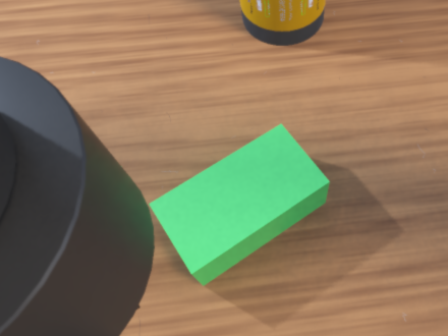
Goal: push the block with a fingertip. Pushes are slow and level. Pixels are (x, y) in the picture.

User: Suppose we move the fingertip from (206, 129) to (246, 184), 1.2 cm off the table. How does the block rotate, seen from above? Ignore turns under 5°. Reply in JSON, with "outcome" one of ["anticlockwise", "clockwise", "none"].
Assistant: {"outcome": "clockwise"}

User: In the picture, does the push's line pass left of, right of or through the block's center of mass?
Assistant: Right of it

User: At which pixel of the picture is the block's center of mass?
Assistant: (243, 203)

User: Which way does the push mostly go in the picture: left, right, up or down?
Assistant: down
